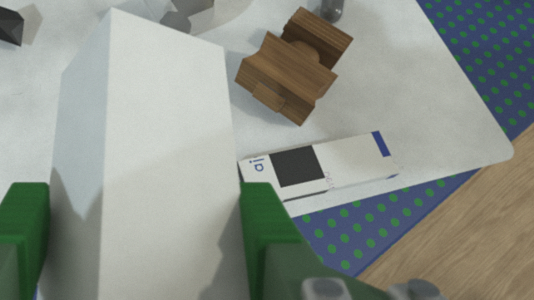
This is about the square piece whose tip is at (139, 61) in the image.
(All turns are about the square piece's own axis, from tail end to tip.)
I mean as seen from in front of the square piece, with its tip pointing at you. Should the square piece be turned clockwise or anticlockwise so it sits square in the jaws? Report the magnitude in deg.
clockwise, 29°
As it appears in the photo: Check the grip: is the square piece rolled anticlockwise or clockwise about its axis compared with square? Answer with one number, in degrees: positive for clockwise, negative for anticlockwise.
29
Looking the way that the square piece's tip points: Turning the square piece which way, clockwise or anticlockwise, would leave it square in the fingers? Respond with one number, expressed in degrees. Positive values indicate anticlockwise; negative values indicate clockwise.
29
